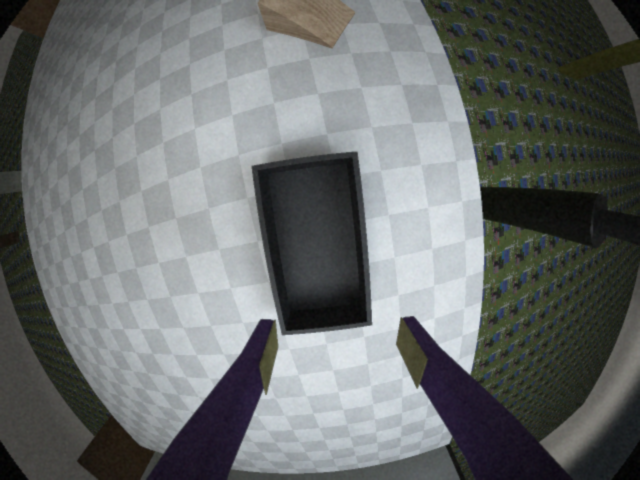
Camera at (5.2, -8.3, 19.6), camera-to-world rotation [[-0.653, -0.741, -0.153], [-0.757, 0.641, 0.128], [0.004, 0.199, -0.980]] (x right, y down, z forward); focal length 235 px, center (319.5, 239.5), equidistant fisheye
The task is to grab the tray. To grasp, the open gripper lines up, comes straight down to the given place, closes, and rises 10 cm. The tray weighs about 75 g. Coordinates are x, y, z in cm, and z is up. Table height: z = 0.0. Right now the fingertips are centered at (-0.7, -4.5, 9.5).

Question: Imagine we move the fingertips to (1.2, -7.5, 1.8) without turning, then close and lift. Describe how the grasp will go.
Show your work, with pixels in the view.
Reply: Open fingertips: (304, 239) and (383, 239)
Their height above the table: 1.8 cm
Way in: clear.
The fingers overlap it by 2.0 cm from their tips.
Width at the pads: 0.5 cm
Once gripped, the pads press on it head-on.
Weight: about 75 g
Center of mass: (316, 244), 3.5 cm horizontally from the middle of where it's gripped
The pads can hold that.
Answer: It's held firmly, and lifts cleanly.
